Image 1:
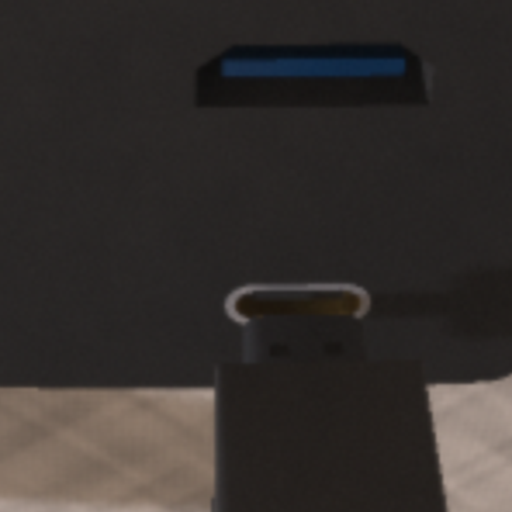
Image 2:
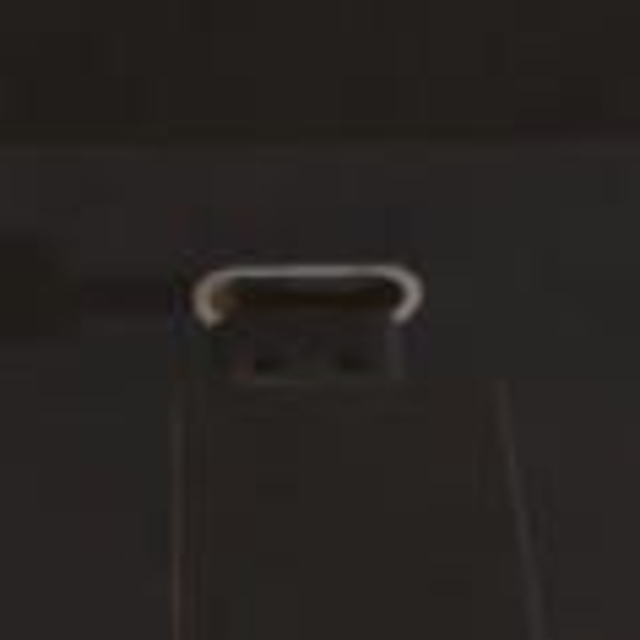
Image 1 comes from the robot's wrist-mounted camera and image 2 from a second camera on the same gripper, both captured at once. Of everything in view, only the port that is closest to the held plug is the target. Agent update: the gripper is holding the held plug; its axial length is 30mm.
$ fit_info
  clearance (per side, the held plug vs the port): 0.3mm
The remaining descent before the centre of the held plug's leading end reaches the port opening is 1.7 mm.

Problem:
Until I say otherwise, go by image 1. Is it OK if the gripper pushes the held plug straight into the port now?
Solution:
Yes. It's lined up and straight, so push it straight in.
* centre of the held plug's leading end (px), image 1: [302, 323]
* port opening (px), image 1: [298, 304]
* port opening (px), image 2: [307, 297]
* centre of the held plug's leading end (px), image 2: [304, 324]
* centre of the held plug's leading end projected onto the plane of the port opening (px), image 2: [302, 295]
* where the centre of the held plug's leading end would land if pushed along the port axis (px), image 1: [301, 305]
